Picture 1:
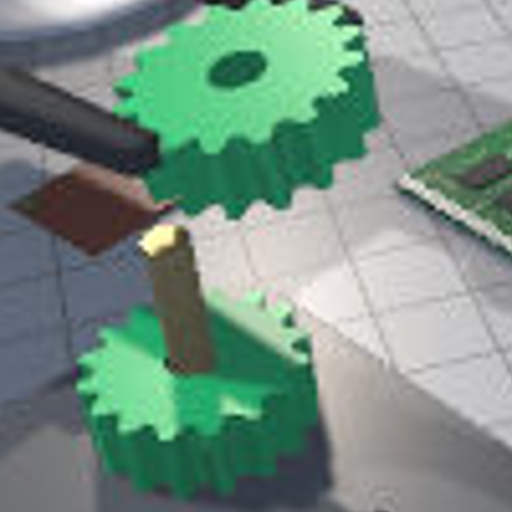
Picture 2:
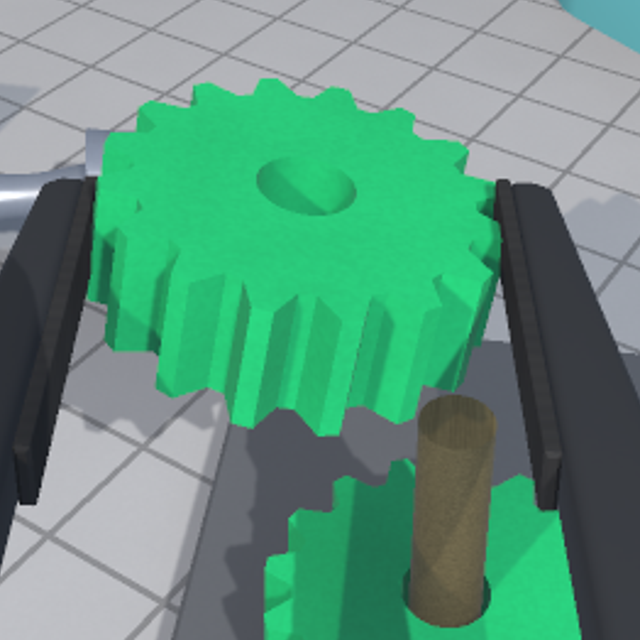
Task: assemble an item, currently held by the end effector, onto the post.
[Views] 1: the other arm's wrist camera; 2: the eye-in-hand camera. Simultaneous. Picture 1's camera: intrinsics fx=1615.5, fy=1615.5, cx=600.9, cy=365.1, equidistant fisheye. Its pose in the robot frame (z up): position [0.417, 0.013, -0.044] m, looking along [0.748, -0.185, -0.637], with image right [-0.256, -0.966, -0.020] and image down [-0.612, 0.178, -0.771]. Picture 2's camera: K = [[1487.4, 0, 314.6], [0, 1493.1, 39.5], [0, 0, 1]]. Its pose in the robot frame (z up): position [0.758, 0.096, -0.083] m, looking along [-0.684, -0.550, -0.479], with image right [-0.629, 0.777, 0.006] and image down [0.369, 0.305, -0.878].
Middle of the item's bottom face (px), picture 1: (257,135)
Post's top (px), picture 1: (166,239)
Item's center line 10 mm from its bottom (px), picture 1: (243,89)
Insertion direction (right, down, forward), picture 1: [0.02, 0.77, 0.64]
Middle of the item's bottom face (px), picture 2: (286,292)
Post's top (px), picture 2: (457,421)
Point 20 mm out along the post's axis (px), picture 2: (467,275)
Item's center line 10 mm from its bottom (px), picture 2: (300,217)
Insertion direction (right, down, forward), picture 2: [-0.01, 0.88, 0.48]
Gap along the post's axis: 13 mm
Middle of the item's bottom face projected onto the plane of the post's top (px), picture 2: (286,384)
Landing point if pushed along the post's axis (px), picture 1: (267,198)

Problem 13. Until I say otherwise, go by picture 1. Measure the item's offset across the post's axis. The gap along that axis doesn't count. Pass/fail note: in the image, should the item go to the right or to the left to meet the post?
To the left

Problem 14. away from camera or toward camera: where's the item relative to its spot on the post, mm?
away from camera, 7 mm

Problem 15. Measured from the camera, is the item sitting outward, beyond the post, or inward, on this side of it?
Outward

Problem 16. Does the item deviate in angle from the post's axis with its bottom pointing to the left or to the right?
Right

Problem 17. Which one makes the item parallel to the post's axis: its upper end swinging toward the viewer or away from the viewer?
Away
